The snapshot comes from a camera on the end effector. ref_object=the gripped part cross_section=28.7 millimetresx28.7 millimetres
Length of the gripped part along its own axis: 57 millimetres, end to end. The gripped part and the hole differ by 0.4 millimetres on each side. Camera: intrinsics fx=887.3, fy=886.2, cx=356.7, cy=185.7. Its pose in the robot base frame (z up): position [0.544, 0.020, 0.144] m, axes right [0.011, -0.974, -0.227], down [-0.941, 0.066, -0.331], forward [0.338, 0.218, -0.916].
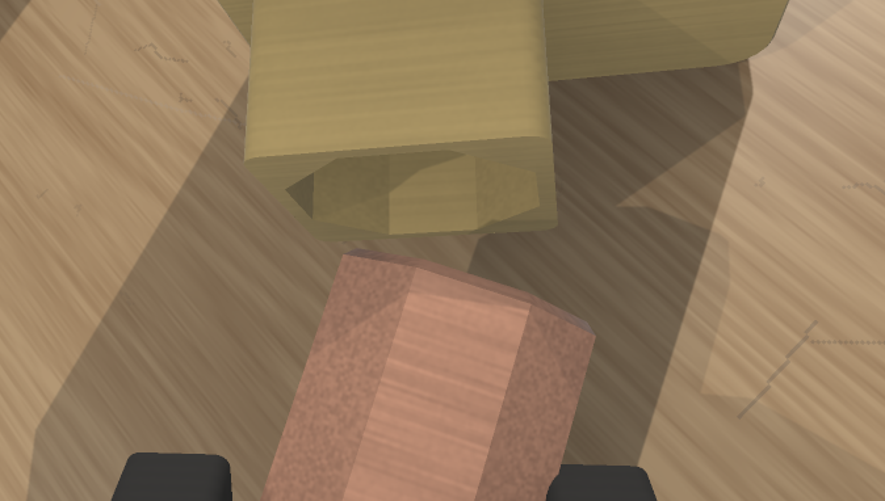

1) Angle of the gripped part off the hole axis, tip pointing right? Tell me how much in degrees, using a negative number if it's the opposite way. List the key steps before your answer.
Tip at (466, 289)
20 mm back along its center line: (414, 460)
If it were straight, that would be at (472, 470)
The difference has a component of 57.5 px left
At about 9.12 px/mm, that's 57.5 / 9.12 = 6.3 mm
Its tail end leans asin(6.3 / 20) = 18° that way, so its tip points right
So: +18
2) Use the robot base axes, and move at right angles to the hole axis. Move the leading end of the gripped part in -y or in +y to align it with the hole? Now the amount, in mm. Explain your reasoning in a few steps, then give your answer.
Move right ≈ -5.9 mm, along [0.00, -0.99, -0.14]
Move away from the camera ≈ 1.4 mm, along [0.00, 0.14, -0.99]
y: -5.9 × -0.99 + 1.4 × 0.14 = 6.0 mm
So: 6.0 mm +y
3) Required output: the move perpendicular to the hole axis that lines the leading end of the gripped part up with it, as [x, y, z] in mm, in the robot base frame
[0.0, 6.0, -0.6]
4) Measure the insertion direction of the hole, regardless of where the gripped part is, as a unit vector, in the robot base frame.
[1.00, 0.00, 0.00]
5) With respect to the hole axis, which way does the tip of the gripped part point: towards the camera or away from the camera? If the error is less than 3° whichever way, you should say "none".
towards
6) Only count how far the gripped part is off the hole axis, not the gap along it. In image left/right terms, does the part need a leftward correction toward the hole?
Yes
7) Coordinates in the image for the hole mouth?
(415, 198)
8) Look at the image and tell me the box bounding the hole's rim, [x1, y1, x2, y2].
[289, 151, 539, 233]
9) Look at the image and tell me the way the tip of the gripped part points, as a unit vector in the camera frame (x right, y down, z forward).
[0.31, -0.93, 0.20]
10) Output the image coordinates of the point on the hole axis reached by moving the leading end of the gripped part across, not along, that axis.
(416, 293)
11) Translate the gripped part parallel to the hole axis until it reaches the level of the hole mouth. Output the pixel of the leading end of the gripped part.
(463, 193)
